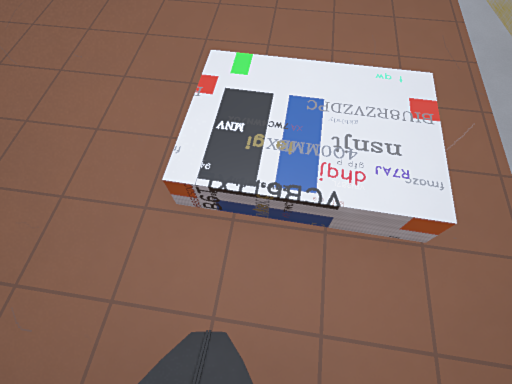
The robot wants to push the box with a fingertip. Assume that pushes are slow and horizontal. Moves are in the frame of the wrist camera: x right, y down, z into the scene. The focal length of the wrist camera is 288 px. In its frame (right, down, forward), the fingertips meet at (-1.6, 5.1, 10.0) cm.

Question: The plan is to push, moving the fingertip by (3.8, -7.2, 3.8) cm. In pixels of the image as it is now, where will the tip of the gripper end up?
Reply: (301, 147)

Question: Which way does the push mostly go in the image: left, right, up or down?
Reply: up

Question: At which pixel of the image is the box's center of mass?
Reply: (307, 136)

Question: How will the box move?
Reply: It slides along with almost no turn.

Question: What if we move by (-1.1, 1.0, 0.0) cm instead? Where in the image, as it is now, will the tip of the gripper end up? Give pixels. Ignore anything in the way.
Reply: (177, 367)
